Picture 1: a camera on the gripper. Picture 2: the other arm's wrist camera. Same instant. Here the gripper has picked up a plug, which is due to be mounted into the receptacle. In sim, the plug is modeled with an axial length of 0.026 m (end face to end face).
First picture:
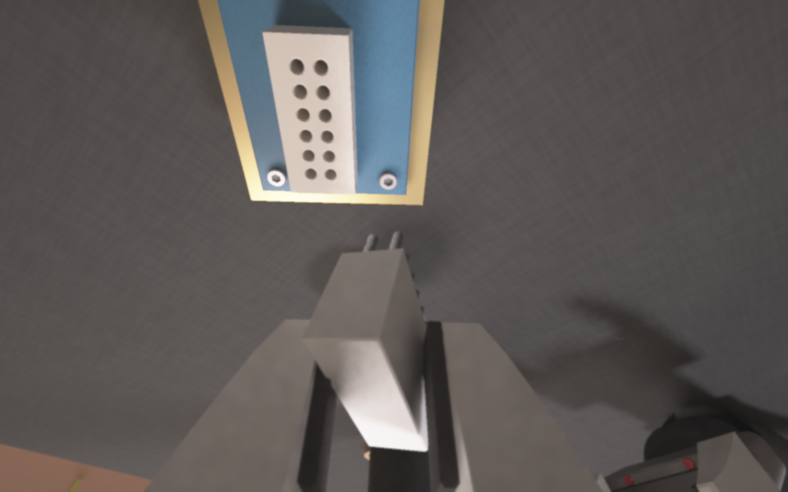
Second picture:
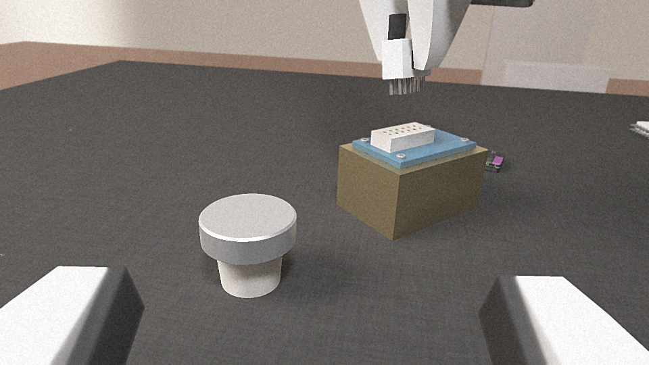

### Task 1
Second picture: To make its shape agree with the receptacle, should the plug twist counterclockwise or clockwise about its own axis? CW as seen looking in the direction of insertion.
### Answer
clockwise
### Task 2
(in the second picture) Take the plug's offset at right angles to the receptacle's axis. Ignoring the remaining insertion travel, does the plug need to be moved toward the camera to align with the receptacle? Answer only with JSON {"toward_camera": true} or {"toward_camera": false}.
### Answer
{"toward_camera": false}
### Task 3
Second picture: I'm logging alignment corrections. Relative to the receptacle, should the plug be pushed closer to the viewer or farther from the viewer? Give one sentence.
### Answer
It should be pushed farther from the viewer.
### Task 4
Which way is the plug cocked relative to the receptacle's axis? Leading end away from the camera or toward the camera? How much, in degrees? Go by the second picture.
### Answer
toward, 8°
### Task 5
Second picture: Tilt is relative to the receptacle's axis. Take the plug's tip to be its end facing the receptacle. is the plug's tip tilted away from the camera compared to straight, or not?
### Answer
no
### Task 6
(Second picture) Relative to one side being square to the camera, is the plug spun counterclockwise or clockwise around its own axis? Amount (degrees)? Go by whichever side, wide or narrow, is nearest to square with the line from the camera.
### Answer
clockwise, 28°
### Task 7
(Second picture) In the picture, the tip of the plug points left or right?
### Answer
right
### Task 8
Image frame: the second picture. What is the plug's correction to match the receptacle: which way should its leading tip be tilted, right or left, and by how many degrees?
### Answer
Left, 7 degrees
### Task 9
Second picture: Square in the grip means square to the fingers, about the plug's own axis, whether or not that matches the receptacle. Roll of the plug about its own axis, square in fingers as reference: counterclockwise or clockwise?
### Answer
counterclockwise
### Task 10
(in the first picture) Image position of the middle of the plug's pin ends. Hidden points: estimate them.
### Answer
[401, 284]
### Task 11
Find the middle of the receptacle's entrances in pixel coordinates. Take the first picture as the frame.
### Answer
[315, 125]
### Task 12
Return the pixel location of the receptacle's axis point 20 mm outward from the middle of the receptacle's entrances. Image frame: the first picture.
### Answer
[298, 165]
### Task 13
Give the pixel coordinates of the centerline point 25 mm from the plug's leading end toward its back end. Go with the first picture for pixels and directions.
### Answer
[374, 395]
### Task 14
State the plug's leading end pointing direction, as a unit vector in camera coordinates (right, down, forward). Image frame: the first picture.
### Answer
[0.19, -0.62, 0.76]
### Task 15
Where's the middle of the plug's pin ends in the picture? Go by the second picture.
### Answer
[408, 92]
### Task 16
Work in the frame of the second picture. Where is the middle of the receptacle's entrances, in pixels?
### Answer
[403, 130]
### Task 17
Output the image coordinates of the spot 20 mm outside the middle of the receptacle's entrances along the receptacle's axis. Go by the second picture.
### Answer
[407, 97]
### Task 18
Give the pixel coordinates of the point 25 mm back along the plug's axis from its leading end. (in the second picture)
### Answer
[407, 42]
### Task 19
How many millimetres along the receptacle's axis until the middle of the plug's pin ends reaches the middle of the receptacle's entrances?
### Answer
30 mm
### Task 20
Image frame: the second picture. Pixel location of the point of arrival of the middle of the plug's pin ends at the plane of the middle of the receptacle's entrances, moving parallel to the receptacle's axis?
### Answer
[402, 146]
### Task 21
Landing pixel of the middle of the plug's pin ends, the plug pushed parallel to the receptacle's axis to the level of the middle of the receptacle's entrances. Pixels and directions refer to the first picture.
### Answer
[399, 206]
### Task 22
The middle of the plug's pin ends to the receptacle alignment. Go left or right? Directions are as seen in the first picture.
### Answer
left
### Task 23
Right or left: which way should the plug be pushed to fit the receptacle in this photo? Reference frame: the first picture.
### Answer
It should be pushed to the left.
